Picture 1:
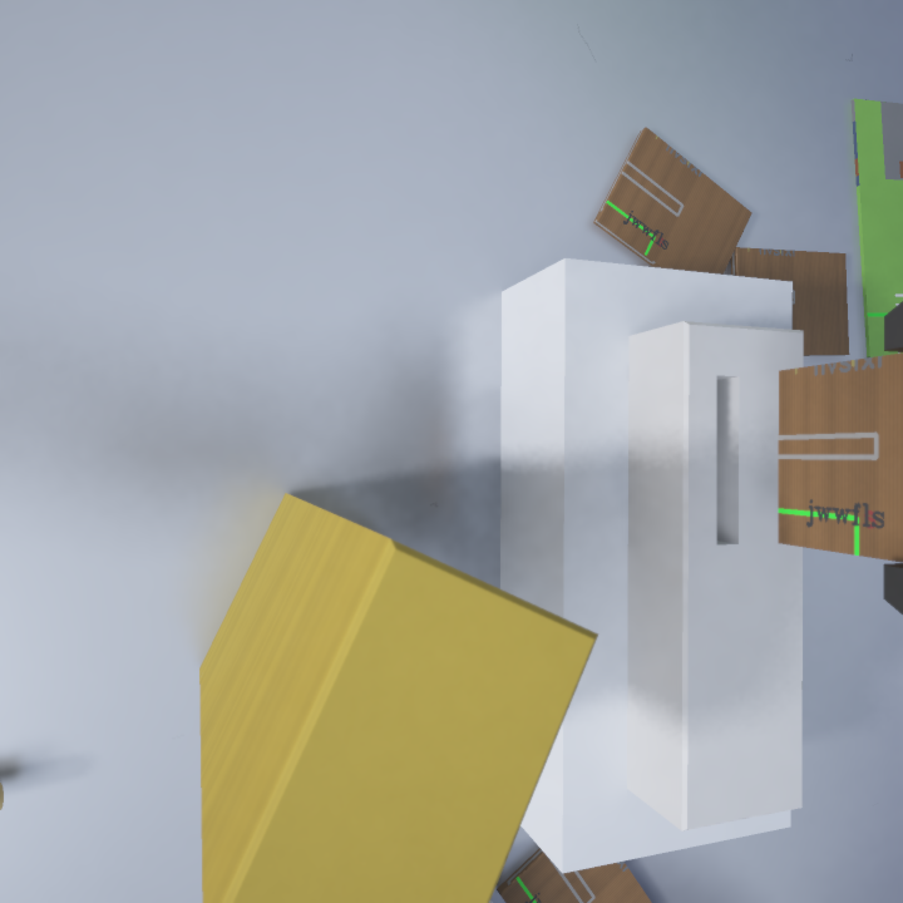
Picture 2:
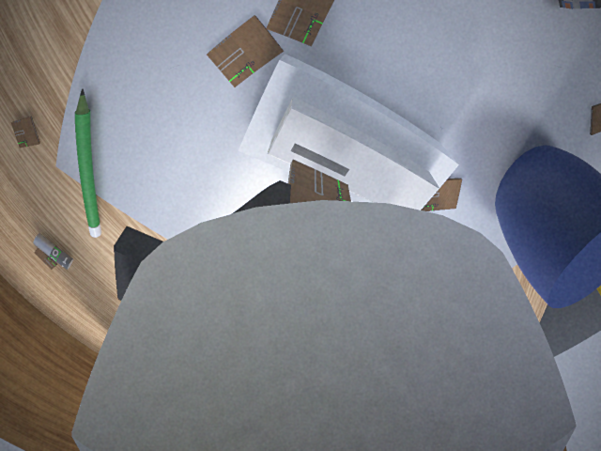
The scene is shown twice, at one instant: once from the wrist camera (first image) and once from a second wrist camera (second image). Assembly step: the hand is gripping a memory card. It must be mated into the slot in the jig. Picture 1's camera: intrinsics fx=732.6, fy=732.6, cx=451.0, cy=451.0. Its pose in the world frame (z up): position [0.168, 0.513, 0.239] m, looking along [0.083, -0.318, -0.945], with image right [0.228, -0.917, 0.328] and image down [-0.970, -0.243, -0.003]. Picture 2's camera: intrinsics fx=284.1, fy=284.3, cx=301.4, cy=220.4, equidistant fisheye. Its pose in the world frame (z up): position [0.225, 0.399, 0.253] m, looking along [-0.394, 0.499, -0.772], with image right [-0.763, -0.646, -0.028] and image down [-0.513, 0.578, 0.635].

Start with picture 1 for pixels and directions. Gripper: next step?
It's lined up and straight, so push it straight in.
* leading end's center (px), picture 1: [783, 457]
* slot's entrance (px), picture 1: [727, 460]
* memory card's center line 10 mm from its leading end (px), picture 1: [842, 457]
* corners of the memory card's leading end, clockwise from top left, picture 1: [777, 370], [789, 371], [789, 542], [777, 543]
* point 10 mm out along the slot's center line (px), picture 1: [776, 460]
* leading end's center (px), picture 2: [320, 173]
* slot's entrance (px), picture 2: [320, 160]
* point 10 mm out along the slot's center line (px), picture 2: [321, 171]
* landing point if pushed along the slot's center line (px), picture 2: [319, 160]
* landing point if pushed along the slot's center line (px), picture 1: [726, 456]
